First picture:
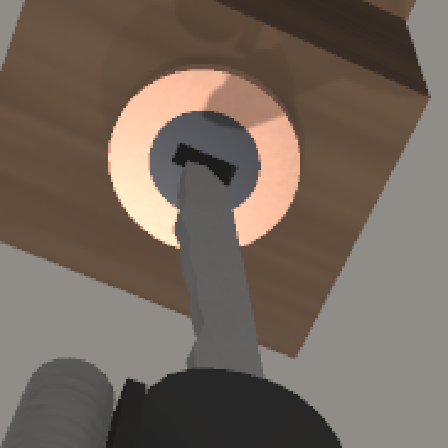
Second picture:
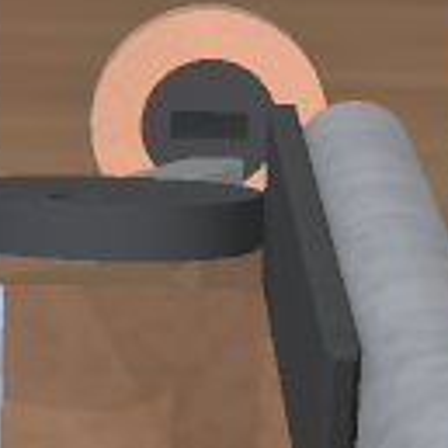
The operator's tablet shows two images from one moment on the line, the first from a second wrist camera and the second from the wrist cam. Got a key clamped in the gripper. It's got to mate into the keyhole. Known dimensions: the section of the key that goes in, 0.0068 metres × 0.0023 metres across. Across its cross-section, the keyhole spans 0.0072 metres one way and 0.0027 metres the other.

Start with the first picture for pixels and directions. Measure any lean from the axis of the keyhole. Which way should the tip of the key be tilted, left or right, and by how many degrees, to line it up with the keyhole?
Right, 14 degrees

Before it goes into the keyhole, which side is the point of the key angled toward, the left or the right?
It's angled toward the left.

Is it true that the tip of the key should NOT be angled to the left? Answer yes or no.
yes

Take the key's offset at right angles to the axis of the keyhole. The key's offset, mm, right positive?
-1.2 mm

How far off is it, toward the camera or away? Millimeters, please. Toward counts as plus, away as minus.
+1.9 mm

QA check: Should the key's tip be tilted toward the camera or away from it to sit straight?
The tip should be tilted 17° away from the camera.
